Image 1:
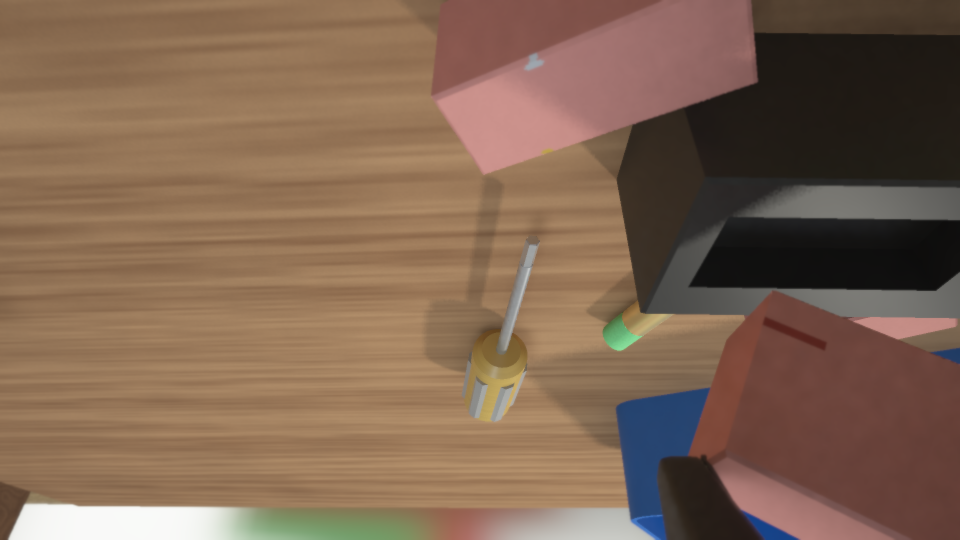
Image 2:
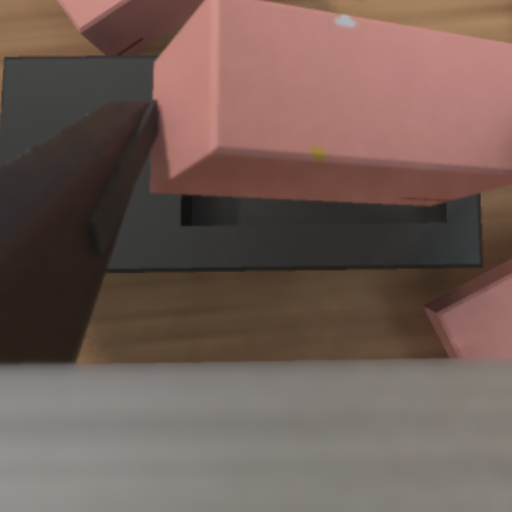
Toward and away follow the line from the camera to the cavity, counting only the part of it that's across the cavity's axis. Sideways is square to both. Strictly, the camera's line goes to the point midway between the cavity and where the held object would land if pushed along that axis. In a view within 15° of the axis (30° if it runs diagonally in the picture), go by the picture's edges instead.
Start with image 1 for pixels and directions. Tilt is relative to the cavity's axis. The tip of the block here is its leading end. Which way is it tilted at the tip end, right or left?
right
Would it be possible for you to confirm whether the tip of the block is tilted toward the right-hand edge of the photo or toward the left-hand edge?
It is tilted toward the right-hand edge.
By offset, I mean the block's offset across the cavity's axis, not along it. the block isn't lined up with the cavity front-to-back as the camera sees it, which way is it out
back, away from the camera
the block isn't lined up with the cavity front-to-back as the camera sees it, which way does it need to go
forward, toward the camera
